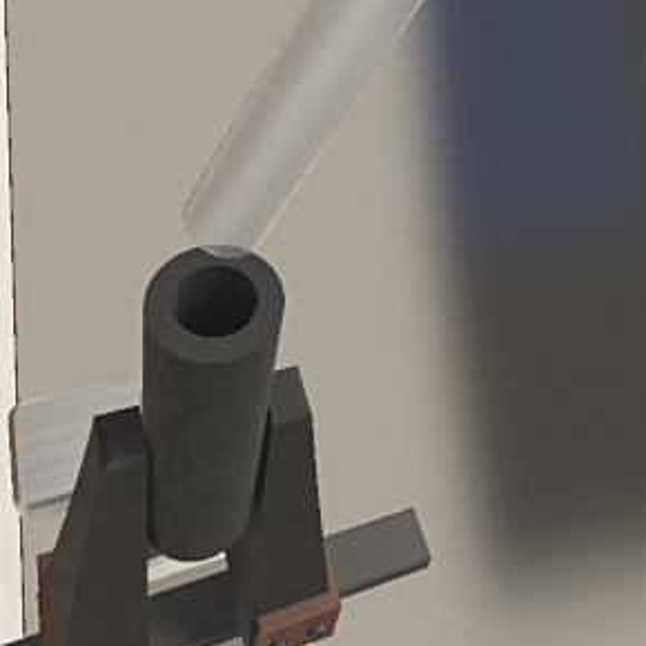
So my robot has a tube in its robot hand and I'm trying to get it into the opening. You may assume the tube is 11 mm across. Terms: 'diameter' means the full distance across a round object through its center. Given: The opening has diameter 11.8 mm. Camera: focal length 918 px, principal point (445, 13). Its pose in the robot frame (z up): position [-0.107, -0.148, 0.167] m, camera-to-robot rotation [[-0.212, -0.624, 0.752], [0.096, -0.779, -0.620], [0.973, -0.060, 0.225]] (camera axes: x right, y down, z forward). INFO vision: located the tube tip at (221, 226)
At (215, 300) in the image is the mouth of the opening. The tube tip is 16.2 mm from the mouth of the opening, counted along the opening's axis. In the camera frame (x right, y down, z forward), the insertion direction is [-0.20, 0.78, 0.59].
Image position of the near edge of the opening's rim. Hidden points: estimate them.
(212, 337)
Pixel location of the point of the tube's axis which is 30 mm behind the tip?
(323, 63)
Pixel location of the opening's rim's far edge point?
(218, 265)
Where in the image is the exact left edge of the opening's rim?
(172, 299)
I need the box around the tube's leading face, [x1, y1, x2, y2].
[184, 195, 257, 257]
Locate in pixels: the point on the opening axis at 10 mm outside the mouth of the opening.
(219, 255)
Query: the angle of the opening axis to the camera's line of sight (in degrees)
35°
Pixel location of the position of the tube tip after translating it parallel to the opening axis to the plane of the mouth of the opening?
(214, 300)
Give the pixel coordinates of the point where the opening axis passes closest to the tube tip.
(222, 226)
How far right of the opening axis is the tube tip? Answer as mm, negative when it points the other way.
0
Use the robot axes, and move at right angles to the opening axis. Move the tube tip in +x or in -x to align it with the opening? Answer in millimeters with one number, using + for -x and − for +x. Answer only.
0
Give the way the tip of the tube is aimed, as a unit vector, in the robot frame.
[0.00, -0.90, -0.43]
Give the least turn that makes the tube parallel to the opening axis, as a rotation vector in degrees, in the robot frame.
[-19, 0, 0]
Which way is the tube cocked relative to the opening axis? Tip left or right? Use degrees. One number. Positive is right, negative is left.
-19
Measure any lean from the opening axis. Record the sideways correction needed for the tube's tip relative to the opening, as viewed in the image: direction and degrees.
Right, 19°
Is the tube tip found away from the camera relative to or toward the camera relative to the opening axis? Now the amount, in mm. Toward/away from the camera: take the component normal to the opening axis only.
0 mm
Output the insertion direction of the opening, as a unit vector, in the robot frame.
[0.00, -0.99, -0.11]
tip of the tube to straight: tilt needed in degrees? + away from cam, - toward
+2°
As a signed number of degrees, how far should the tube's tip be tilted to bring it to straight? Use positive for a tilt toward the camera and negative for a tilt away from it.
-2°
